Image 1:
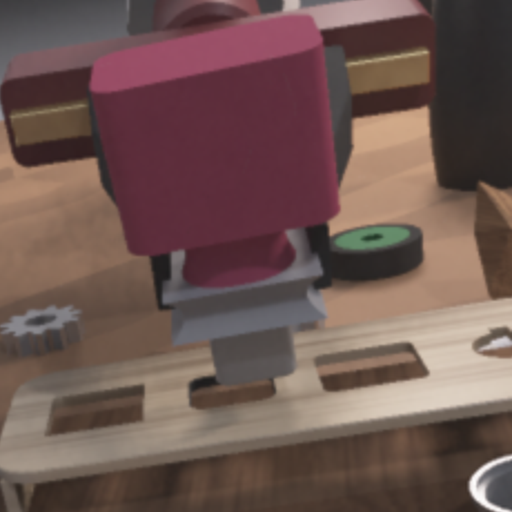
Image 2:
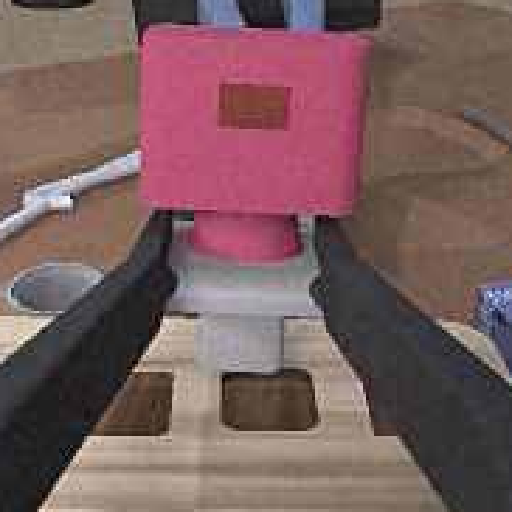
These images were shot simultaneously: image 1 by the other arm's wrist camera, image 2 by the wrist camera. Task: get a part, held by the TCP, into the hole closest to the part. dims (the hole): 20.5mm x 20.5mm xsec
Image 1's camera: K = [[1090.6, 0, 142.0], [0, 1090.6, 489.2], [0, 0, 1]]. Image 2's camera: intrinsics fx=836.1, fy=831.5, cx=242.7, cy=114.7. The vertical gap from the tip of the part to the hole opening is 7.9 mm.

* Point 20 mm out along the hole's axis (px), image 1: (219, 310)
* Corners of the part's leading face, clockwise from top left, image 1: (216, 349), (289, 336), (296, 374), (219, 387)
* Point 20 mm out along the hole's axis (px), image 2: (271, 321)
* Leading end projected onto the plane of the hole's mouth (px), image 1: (259, 392)
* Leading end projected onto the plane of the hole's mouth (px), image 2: (238, 381)
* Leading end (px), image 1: (255, 361)

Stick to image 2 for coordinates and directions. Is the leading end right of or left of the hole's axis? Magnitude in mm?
Left, 6.8 mm

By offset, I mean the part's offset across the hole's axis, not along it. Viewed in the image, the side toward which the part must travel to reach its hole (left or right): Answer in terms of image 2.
Right
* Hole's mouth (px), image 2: (268, 397)
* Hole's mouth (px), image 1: (231, 387)

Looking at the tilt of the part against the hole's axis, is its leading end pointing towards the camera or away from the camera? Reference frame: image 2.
Towards
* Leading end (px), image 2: (239, 352)
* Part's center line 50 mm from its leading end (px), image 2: (250, 136)

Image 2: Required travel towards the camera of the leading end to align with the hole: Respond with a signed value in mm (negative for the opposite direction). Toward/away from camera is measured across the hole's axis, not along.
5.1
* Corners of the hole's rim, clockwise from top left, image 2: (222, 367), (309, 368), (319, 429), (222, 429)

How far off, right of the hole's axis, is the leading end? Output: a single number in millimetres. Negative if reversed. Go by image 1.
6.6
